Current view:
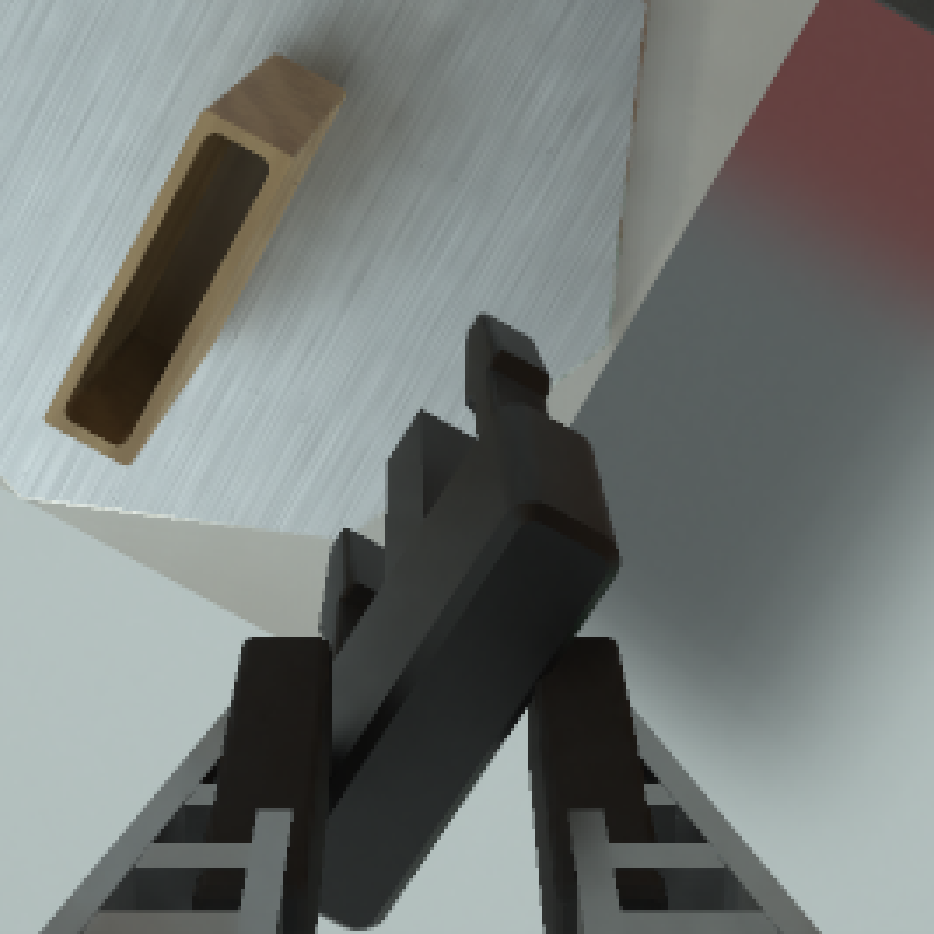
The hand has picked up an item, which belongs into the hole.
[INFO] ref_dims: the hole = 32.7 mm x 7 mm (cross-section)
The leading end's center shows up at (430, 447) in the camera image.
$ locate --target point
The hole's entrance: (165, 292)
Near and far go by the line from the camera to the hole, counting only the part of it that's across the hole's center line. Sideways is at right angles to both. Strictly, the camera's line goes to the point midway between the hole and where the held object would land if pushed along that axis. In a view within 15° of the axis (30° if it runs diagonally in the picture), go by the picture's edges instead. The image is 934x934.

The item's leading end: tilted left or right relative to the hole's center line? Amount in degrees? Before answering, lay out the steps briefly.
Leading end at (430, 447)
30 mm back along its center line: (438, 612)
If it were straight, that would be at (394, 590)
The difference has a component of 49.4 px right
At about 12.8 px/mm, that's 49.4 / 12.8 = 3.9 mm
Its rear end leans asin(3.9 / 30) = 7° that way, so its leading end points left
Final answer: Left, 7 degrees

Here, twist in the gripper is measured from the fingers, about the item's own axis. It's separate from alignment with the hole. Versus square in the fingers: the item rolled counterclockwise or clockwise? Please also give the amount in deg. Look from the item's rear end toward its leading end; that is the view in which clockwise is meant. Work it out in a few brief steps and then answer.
Across its leading end, its midline runs from (403, 432) to (457, 462)
Square in the fingers, that would run from (398, 448) to (462, 447)
So it's rolled about 31° clockwise
Final answer: Clockwise, 31 degrees

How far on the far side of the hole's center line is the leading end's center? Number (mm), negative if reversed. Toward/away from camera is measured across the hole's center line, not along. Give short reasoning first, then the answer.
Leading end at (430, 447), hole at (165, 292)
Gap along the axis ≈ 1.2 mm
Pushed straight in, it lands at (431, 443)
Its miss has a component of 12.5 px away from the camera
Scale that way ≈ 9.91 px/mm
Offset = 12.5 / 9.91 = 1.3 mm
Final answer: 1.3

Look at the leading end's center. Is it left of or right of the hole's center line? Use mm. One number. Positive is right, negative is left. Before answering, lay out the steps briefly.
Leading end at (430, 447), hole at (165, 292)
Gap along the axis ≈ 1.2 mm
Pushed straight in, it lands at (431, 443)
Its miss has a component of 305.8 px right
Scale that way ≈ 10.45 px/mm
Offset = 305.8 / 10.45 = 29.3 mm
Final answer: 29.3

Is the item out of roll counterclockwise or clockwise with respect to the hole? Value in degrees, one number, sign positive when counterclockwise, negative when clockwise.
-3

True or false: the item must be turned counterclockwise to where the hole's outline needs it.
True

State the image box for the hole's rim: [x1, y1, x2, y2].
[60, 128, 274, 450]

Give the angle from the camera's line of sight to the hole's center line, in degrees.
21 degrees

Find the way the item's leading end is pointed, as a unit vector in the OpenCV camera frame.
[-0.02, -0.23, 0.97]
